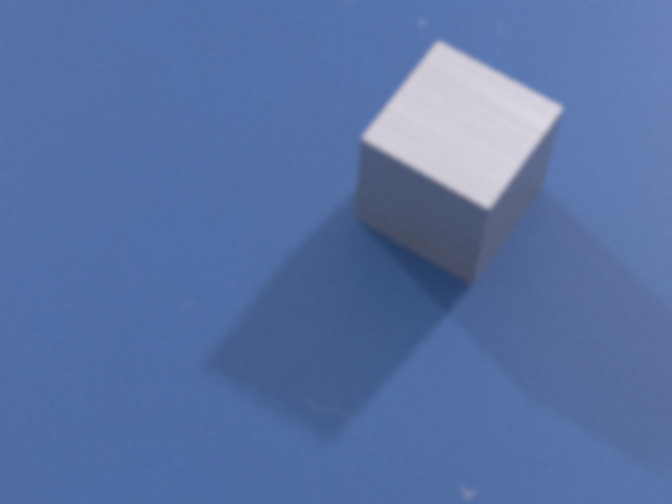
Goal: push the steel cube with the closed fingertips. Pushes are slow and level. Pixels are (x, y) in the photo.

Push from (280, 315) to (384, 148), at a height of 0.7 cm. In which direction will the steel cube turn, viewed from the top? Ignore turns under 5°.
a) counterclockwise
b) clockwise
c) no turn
b
